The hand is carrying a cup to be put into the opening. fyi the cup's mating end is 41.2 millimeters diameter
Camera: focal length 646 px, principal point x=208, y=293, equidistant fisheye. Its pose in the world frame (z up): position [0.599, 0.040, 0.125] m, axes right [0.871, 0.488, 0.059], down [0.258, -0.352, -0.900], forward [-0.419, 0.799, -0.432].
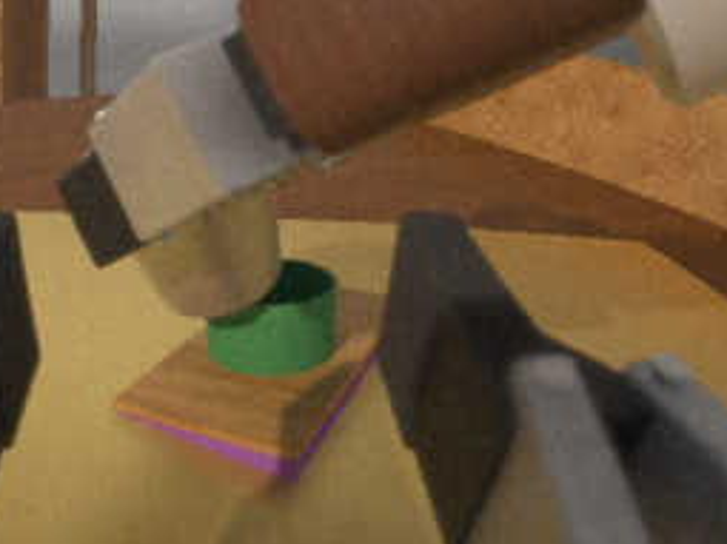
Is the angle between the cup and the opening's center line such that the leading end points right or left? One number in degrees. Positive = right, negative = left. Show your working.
Leading end at x=220, y=275
10 mm back along its center line: x=211, y=251
If it were straight, that would be at x=218, y=246
The difference has a component of 7.1 px left
At about 3.12 px/mm, that's 7.1 / 3.12 = 2.3 mm
Its back end leans asin(2.3 / 10) = 13° that way, so its leading end points right
=> +13
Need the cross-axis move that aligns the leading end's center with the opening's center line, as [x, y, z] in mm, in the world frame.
[9.2, 20.0, 1.1]
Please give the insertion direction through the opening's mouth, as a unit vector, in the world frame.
[0.12, 0.00, -0.99]
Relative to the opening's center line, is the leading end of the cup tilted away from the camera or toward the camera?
away
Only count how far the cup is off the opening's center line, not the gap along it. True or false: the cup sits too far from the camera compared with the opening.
False
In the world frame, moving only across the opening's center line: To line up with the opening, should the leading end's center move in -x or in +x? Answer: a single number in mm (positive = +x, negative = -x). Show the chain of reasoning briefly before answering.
Move right ≈ 17.2 mm, along [0.89, 0.45, 0.10]
Move away from the camera ≈ 13.7 mm, along [-0.44, 0.89, -0.05]
x: 17.2 × 0.89 + 13.7 × -0.44 = 9.3 mm
=> +9.3
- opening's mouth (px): x=270, y=280
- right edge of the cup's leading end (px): x=281, y=262
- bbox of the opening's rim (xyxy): [208, 259, 333, 305]
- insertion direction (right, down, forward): [0.04, 0.92, 0.38]
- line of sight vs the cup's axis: 55°
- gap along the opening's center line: 7.5 mm
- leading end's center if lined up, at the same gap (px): x=270, y=260
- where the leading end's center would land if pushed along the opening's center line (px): x=220, y=296
